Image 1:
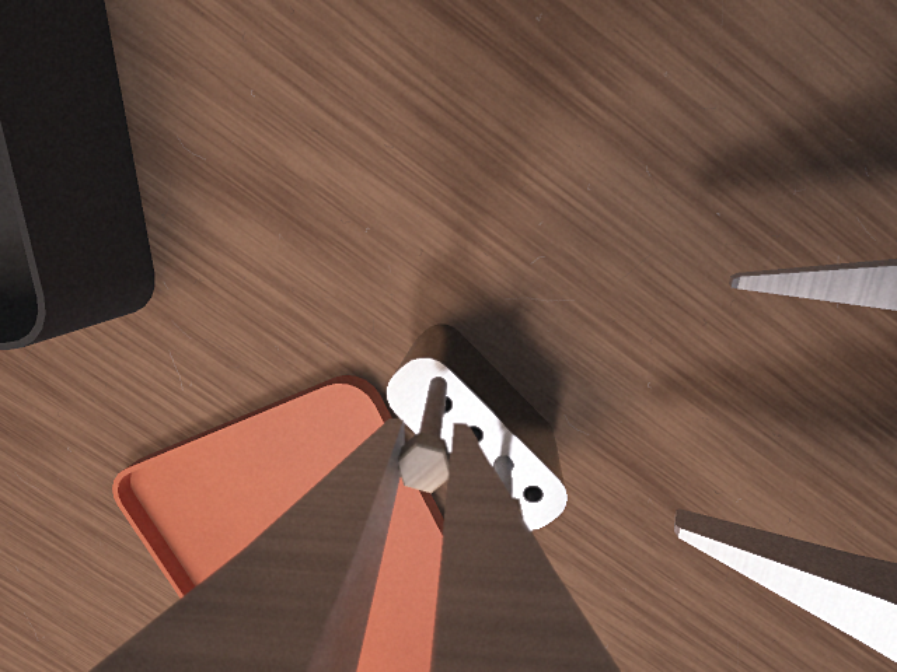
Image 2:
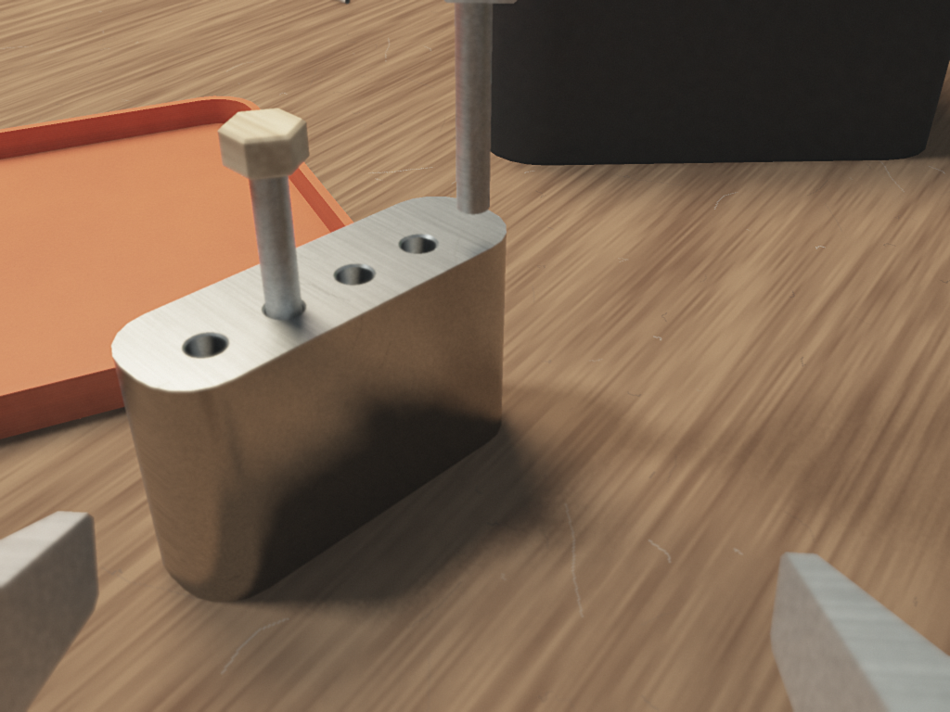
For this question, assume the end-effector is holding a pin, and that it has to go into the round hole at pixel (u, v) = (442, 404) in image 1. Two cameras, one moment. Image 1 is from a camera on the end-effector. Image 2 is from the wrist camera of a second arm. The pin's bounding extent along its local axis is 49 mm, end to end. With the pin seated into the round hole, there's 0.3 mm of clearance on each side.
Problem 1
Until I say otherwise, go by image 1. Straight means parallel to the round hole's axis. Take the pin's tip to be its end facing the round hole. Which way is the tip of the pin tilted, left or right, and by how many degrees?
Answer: Left, 3.6 degrees

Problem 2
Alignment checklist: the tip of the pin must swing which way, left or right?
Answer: right

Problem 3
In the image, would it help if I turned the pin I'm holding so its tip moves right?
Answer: Yes

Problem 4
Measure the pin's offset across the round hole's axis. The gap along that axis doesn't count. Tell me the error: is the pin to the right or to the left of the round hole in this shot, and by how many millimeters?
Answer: To the left, 3 millimeters

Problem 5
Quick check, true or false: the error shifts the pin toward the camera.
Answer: True

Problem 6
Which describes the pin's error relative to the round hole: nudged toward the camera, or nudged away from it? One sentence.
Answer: It's nudged toward the camera.
